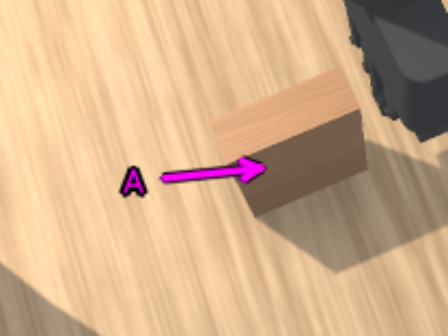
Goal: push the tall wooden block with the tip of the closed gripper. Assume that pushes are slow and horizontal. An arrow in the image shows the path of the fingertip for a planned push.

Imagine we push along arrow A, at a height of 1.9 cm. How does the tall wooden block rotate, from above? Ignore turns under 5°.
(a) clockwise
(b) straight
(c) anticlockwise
b

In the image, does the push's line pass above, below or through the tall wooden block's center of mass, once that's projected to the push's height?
Through it

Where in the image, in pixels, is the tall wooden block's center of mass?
[294, 147]

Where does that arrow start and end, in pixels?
From [164, 178] to [260, 168]
